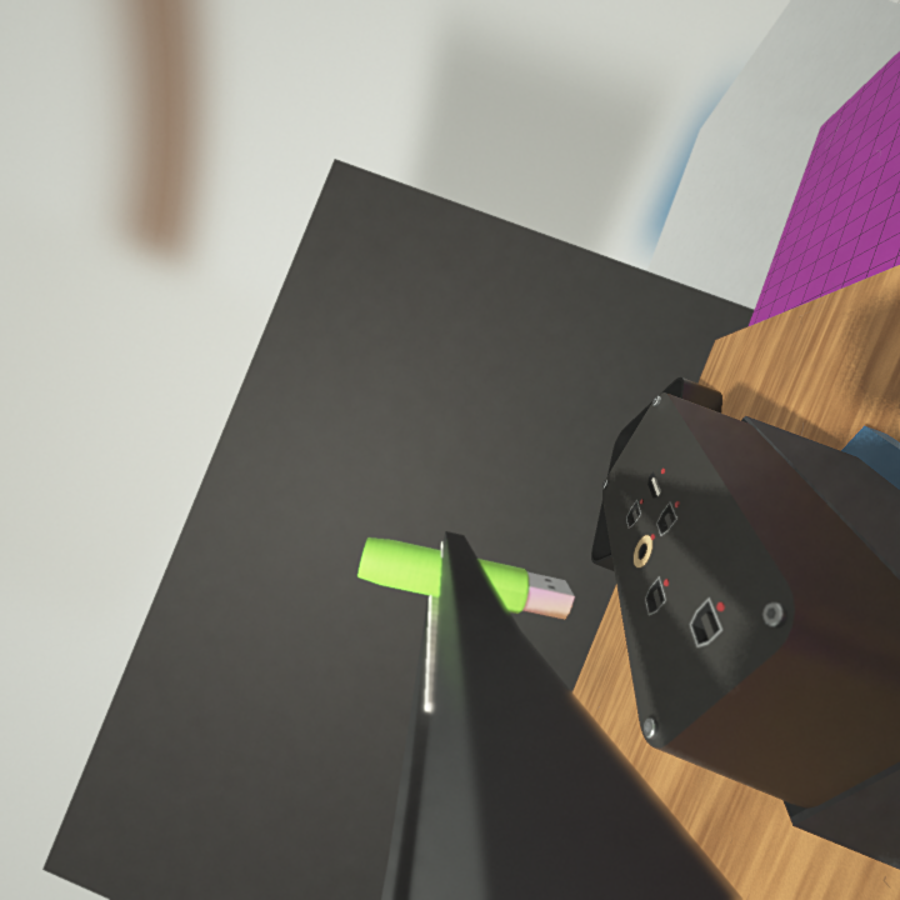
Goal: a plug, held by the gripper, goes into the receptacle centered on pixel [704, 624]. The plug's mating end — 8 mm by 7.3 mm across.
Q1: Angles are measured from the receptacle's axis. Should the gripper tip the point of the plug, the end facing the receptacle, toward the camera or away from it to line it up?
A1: Toward the camera
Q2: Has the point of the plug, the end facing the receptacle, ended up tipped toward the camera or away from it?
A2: Away from it
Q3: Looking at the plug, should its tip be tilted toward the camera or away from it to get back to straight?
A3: toward
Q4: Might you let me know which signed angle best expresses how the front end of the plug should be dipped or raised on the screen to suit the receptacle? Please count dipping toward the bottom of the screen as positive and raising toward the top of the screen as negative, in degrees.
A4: +9°
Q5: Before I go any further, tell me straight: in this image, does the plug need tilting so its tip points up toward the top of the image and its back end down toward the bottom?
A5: No
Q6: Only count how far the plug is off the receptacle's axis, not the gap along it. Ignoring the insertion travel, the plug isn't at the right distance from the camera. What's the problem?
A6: It's too far from the camera.
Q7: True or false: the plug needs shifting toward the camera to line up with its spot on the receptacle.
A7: True
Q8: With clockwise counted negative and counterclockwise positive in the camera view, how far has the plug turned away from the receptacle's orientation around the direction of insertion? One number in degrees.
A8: +19°
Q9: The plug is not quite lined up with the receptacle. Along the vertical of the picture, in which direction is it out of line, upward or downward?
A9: Downward
